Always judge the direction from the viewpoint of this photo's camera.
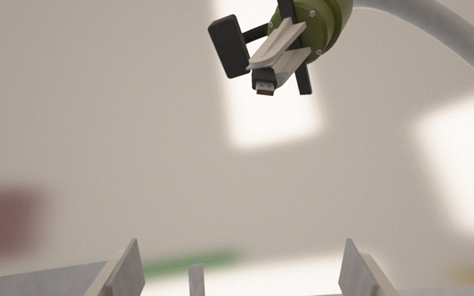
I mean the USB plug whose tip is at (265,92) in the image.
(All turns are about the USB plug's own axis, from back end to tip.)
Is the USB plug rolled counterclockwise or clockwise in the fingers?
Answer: clockwise
